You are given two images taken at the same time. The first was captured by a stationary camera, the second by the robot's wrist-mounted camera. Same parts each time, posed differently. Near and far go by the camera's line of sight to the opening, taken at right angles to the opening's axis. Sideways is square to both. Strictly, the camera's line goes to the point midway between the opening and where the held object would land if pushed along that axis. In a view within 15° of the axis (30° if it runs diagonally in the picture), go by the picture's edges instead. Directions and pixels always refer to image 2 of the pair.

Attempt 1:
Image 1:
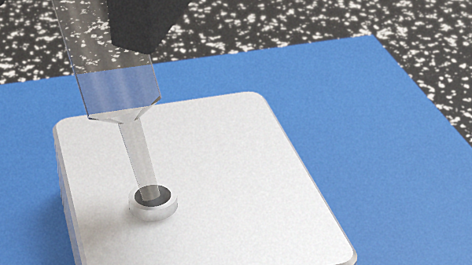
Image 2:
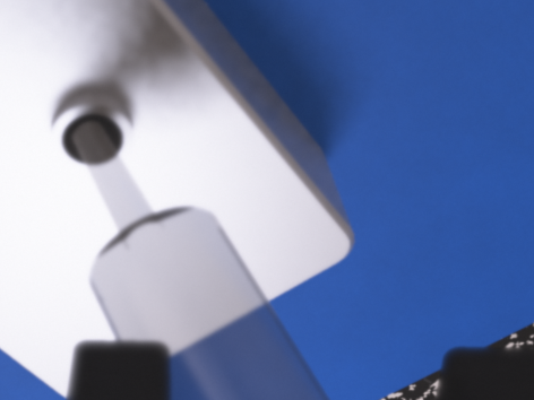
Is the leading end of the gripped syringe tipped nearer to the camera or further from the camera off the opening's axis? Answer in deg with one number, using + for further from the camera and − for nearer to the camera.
-12.6
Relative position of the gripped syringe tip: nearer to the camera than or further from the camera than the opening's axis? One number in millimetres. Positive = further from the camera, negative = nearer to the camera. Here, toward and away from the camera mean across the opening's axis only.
-2
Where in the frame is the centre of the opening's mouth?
x=92, y=140
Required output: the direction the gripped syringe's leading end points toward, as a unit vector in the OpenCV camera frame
[-0.42, -0.71, 0.57]
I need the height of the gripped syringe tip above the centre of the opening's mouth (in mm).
1 mm

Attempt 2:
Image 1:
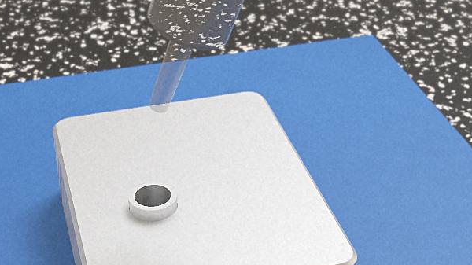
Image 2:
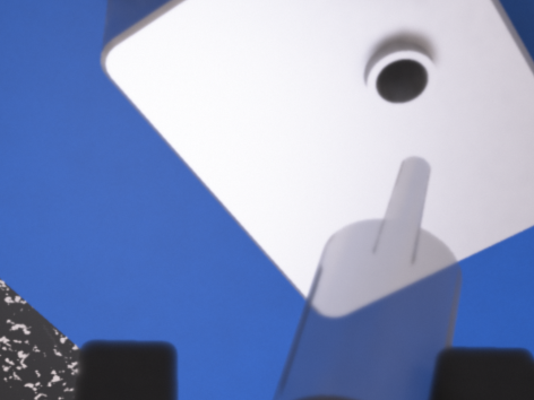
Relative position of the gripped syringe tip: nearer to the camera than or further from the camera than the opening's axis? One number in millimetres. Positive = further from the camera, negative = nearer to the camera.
-2
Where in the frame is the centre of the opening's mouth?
x=401, y=81
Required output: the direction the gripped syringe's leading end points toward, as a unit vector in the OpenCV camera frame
[0.34, -0.60, 0.72]
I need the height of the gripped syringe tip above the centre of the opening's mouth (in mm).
25 mm

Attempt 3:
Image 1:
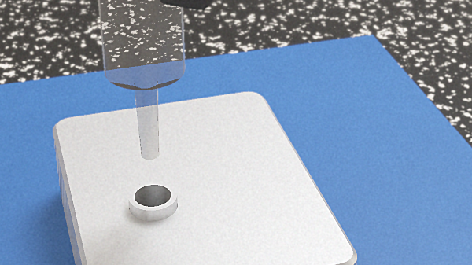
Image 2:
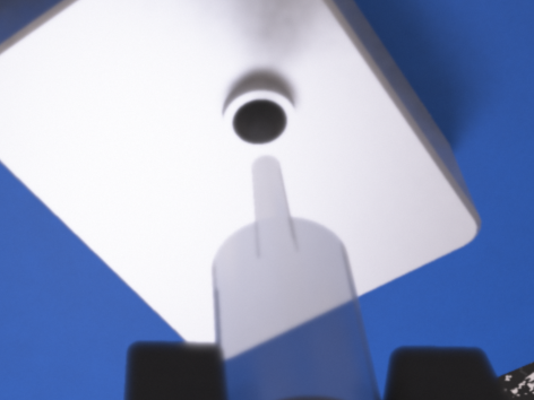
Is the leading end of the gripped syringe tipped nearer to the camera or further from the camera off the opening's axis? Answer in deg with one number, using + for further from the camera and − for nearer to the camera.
0.0
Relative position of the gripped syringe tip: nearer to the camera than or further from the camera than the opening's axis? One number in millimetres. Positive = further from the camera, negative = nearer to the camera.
0
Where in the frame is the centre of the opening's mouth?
x=259, y=122
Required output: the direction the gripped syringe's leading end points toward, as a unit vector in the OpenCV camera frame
[0.01, -0.61, 0.79]
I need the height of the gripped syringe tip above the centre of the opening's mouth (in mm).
11 mm

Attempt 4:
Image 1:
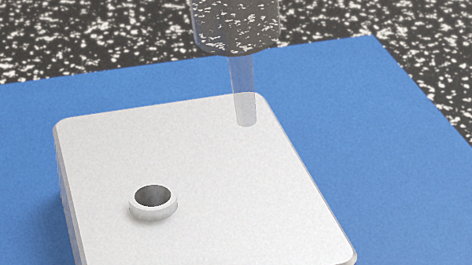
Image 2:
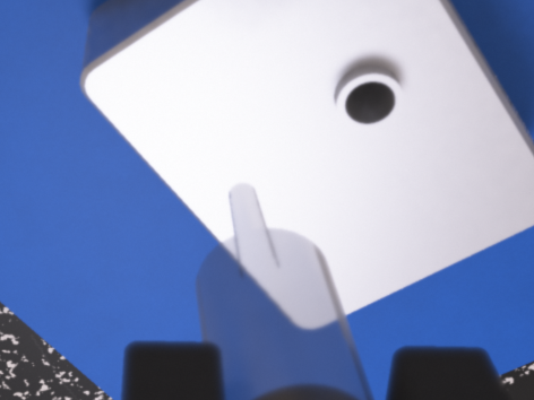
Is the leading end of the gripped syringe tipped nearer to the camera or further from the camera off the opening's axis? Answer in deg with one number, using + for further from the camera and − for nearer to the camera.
5.1
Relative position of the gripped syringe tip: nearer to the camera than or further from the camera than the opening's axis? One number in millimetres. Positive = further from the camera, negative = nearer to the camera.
-6
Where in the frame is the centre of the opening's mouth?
x=370, y=103
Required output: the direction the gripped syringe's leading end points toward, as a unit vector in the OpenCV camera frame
[-0.05, -0.51, 0.86]
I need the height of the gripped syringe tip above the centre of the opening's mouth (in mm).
25 mm

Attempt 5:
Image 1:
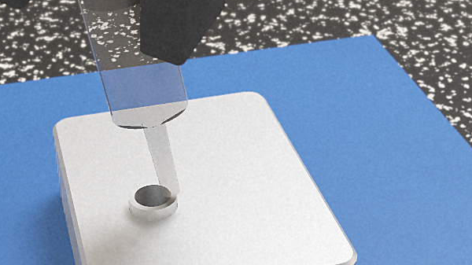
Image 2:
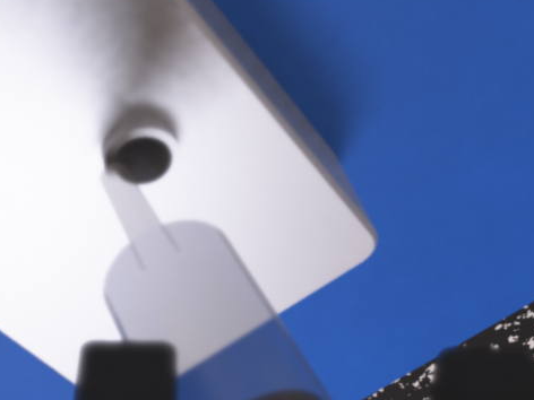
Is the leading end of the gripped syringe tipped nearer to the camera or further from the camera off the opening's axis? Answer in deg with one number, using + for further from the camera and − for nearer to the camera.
-2.1
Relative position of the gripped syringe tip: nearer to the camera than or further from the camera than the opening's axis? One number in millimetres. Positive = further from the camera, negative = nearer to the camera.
0
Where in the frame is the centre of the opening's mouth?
x=143, y=161
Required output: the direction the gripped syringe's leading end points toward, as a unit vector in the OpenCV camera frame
[-0.35, -0.58, 0.74]
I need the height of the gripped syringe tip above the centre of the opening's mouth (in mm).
1 mm
